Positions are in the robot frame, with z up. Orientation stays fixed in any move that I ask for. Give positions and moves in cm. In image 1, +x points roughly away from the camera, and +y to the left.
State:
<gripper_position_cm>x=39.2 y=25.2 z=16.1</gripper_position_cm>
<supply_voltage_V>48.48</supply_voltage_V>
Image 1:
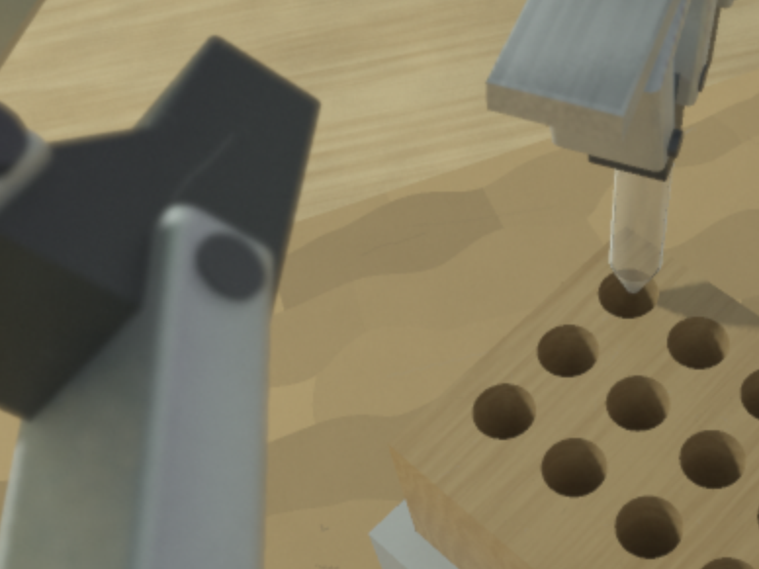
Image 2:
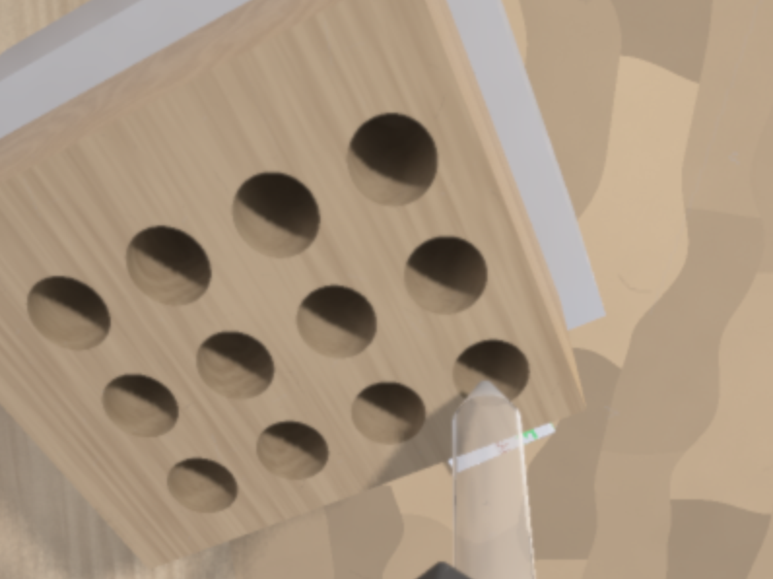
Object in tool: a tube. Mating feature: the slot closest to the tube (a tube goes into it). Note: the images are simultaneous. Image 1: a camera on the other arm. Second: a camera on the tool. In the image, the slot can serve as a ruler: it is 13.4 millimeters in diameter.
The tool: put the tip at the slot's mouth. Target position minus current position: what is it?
x=0.1 y=0.1 z=-0.3
